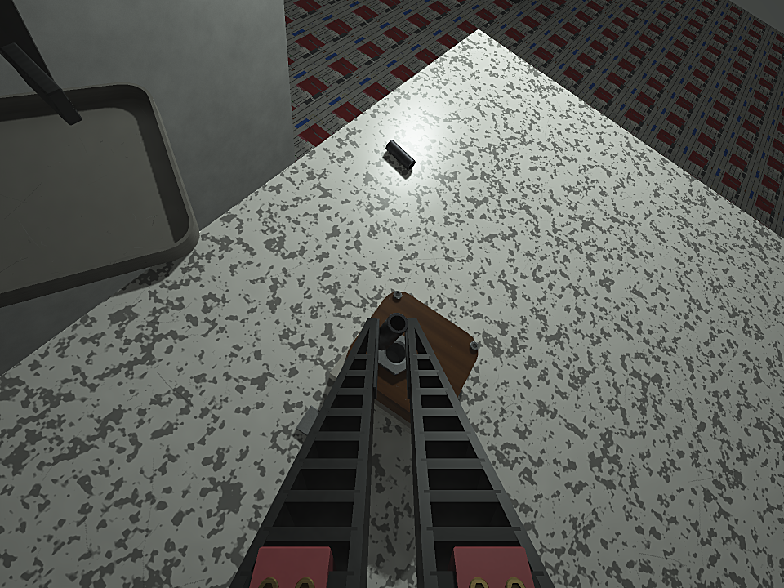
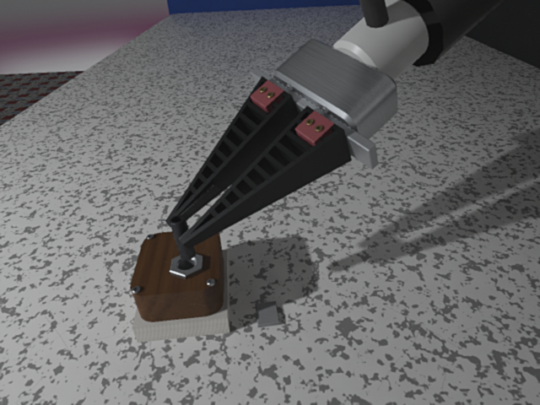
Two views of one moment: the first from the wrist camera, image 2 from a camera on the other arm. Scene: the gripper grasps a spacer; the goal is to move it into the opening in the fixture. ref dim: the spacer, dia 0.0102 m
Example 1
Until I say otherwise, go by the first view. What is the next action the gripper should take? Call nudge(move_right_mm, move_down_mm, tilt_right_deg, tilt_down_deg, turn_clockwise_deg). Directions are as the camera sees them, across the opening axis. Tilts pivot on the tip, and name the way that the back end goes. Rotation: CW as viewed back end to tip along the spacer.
nudge(11.6, 1.6, -6, 2, 0)
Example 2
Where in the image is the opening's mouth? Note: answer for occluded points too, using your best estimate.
[396, 352]
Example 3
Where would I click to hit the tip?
[381, 341]
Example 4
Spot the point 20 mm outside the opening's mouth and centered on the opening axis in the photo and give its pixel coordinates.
[404, 343]
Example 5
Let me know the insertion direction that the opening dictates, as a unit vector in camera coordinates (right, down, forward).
[-0.20, 0.39, 0.90]
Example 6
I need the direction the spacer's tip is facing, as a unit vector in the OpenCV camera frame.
[-0.29, 0.40, 0.87]
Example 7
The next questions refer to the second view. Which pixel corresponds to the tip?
[188, 255]
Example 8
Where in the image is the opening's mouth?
[186, 263]
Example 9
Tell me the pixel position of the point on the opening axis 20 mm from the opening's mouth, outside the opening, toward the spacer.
[181, 241]
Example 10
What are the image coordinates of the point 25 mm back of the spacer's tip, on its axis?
[178, 224]
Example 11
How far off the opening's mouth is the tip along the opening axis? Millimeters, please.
16.1 mm
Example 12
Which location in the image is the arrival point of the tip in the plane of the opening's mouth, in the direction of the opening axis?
[192, 273]
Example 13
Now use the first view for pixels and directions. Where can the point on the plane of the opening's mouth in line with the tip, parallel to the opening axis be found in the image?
[376, 348]
